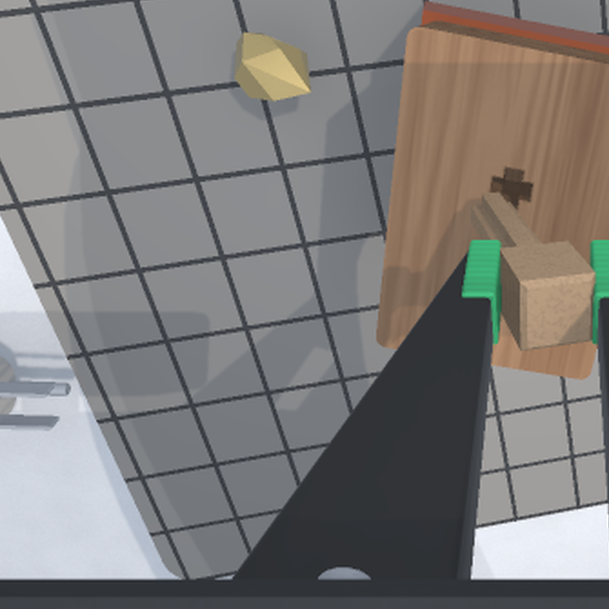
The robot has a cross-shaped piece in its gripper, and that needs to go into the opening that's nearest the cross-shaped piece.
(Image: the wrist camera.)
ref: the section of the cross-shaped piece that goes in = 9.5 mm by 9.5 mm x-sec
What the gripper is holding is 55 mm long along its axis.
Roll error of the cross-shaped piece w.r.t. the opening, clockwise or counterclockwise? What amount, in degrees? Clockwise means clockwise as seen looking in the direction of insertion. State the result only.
Counterclockwise, 11°
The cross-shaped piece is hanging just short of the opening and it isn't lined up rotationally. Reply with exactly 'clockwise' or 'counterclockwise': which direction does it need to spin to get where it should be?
clockwise
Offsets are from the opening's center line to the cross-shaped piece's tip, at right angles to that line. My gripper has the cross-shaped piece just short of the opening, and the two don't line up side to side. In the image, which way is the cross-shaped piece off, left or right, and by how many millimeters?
Left, 3.4 mm
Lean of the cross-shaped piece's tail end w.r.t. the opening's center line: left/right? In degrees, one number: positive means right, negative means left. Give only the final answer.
+17
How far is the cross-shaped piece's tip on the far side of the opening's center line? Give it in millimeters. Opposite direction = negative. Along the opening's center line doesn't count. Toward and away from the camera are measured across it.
+4.8
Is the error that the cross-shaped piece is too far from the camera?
Yes
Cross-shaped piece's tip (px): (490, 212)
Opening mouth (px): (510, 189)
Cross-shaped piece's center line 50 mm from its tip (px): (551, 303)
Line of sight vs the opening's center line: 16°
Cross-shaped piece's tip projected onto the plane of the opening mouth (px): (492, 204)
